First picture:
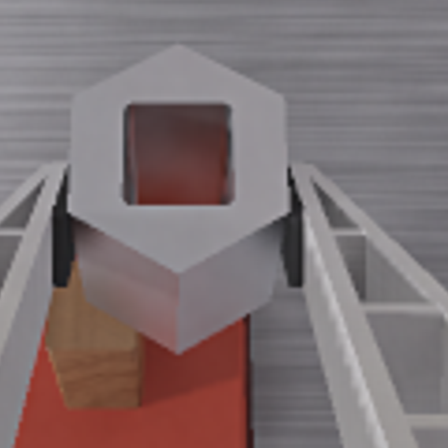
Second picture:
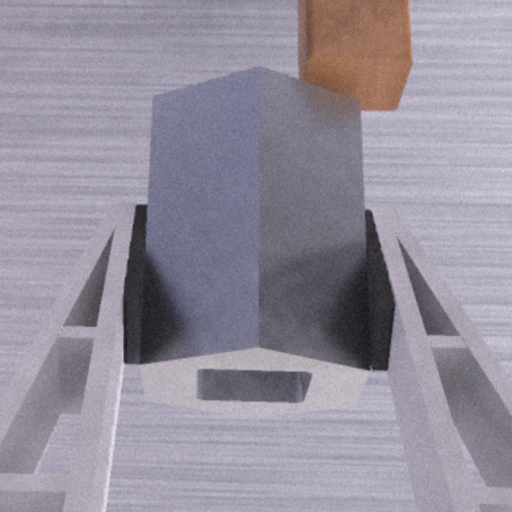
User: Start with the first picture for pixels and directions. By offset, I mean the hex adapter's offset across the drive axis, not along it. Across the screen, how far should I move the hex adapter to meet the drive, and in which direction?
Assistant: 12.7 mm to the left

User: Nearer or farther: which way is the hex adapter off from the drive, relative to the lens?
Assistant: Farther

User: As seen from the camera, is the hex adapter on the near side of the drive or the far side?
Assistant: far
